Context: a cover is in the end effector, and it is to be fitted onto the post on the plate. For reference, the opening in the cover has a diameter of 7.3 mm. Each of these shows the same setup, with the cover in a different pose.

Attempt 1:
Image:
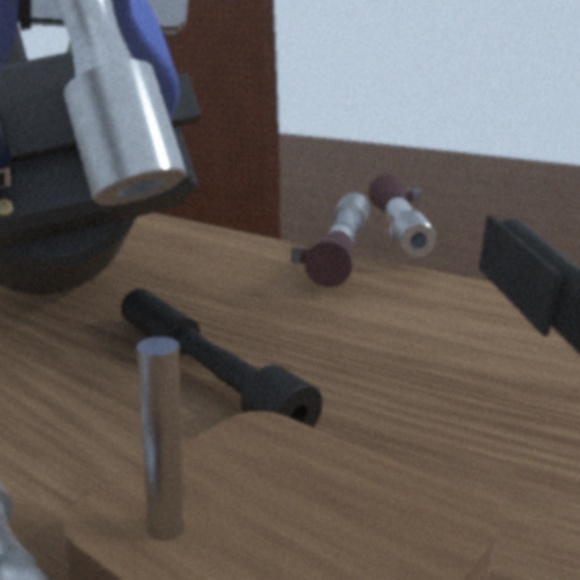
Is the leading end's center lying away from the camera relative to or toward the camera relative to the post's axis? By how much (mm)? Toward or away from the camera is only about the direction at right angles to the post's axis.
3.6 mm toward
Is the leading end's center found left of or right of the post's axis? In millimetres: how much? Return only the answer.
1.5 mm left
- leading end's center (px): (140, 188)
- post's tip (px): (157, 346)

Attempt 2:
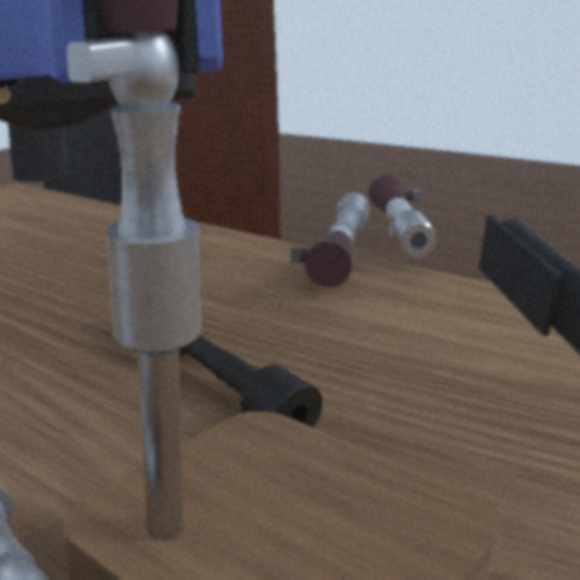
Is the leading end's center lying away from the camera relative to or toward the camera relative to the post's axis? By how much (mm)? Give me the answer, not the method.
0.0 mm
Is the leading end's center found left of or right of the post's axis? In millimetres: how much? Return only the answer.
0.0 mm
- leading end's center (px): (157, 332)
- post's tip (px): (157, 346)

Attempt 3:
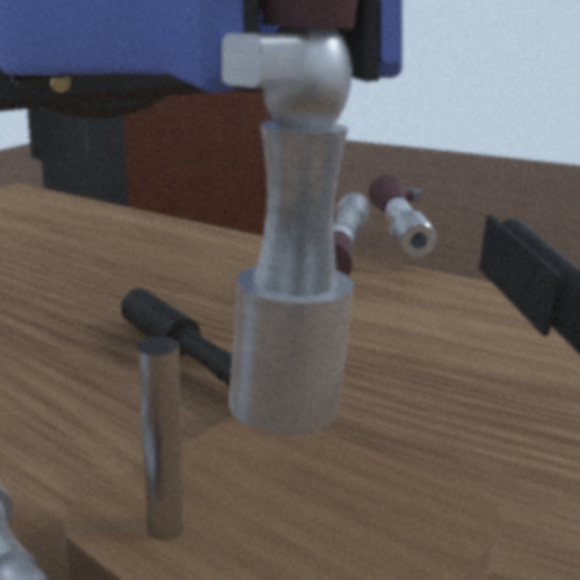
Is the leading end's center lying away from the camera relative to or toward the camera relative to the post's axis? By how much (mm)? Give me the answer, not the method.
26.7 mm toward
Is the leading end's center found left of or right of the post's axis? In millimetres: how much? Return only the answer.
18.8 mm right
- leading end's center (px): (283, 407)
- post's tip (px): (157, 346)

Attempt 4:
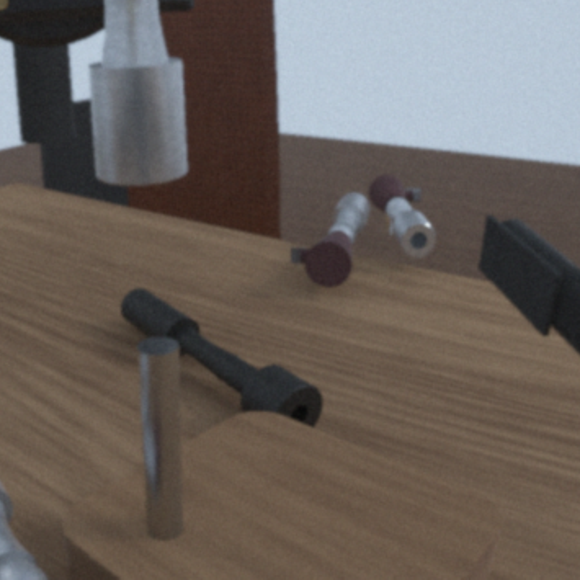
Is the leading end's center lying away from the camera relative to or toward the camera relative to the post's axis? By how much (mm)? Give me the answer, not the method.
4.7 mm away
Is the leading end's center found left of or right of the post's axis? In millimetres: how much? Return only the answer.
1.1 mm left
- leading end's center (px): (141, 173)
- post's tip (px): (157, 346)

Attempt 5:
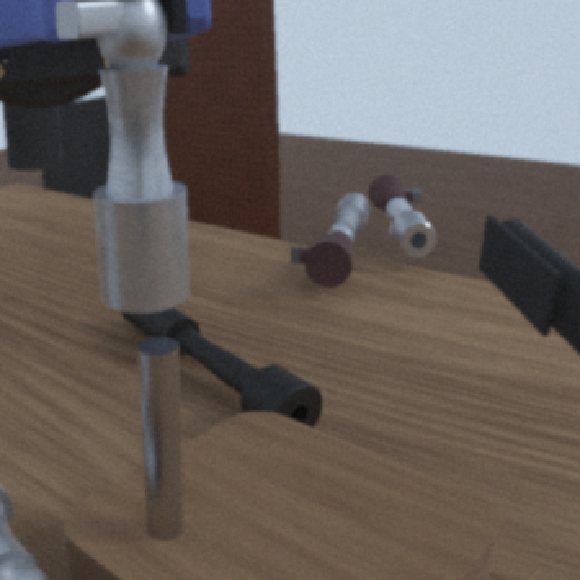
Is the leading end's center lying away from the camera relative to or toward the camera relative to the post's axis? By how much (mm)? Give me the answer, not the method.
1.6 mm away
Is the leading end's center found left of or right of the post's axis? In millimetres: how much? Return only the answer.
1.7 mm left
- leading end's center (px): (144, 295)
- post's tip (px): (157, 346)

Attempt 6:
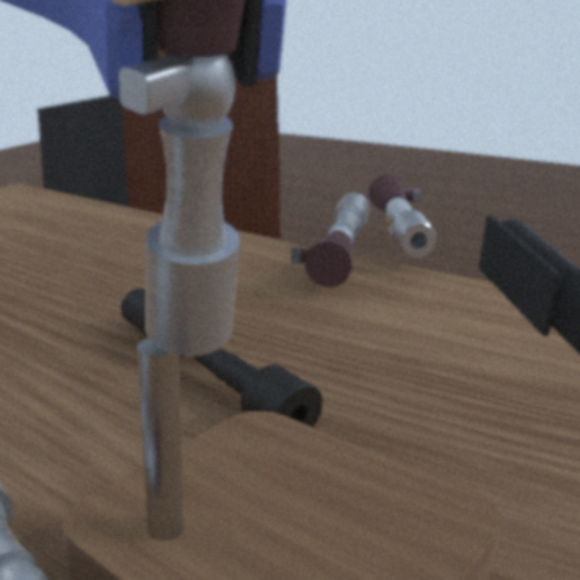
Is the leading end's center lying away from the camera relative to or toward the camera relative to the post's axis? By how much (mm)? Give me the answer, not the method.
2.3 mm away
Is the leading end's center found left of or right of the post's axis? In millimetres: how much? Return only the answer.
5.4 mm right
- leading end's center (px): (189, 329)
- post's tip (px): (157, 346)

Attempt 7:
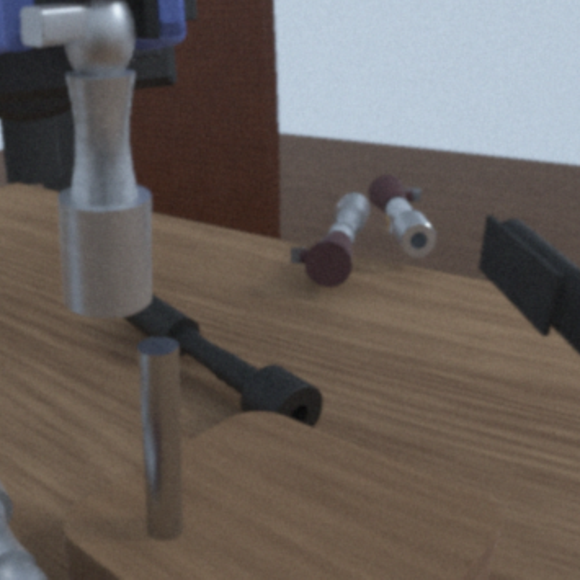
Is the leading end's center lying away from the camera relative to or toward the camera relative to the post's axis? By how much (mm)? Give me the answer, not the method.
1.8 mm away
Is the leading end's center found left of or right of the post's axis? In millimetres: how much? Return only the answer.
8.0 mm left
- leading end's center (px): (107, 299)
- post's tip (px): (157, 346)
